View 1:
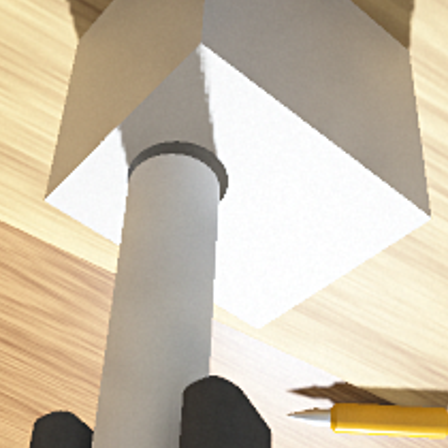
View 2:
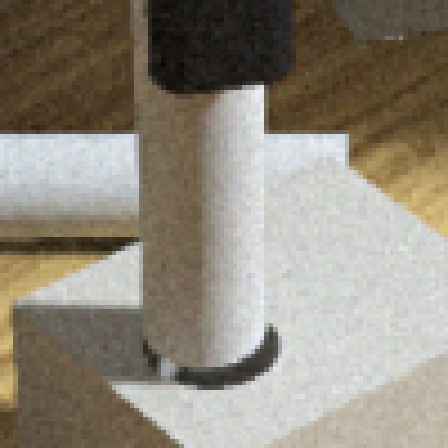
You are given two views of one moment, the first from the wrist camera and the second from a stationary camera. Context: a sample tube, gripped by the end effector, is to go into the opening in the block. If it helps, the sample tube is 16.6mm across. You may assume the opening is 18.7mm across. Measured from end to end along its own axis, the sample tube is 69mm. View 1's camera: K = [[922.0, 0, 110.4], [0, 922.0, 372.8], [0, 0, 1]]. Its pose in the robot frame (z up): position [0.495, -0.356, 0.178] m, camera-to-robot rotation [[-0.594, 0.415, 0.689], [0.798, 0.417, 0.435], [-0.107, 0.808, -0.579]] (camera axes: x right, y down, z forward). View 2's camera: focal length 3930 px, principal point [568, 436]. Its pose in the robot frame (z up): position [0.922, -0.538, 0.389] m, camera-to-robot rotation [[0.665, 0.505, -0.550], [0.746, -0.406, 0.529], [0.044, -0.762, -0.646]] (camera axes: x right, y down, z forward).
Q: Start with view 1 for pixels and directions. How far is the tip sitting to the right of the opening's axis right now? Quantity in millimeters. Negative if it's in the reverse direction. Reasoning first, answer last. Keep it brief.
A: Tip at [174, 185], opening at [177, 181]
Gap along the axis ≈ 2.2 mm
Pushed straight in, it lands at [174, 177]
Its miss has a component of 3.0 px left
Scale that way ≈ 5.47 px/mm
Offset = 3.0 / 5.47 = 0.5 mm
Final answer: -0.5
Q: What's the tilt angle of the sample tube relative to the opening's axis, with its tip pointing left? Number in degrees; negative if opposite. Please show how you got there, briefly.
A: Tip at [174, 185]
50 mm back along its center line: [151, 416]
If it were straight, that would be at [151, 416]
The difference has a component of 0.1 px right
At about 6.68 px/mm, that's 0.1 / 6.68 = 0.0 mm
Its tail end leans asin(0.0 / 50) = 0° that way
Final answer: 0
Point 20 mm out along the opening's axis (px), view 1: [169, 261]
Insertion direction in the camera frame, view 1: [0.11, -0.81, 0.58]
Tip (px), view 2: [204, 334]
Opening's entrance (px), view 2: [211, 345]
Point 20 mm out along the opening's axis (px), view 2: [209, 228]
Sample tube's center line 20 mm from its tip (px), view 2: [202, 216]
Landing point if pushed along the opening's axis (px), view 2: [204, 347]
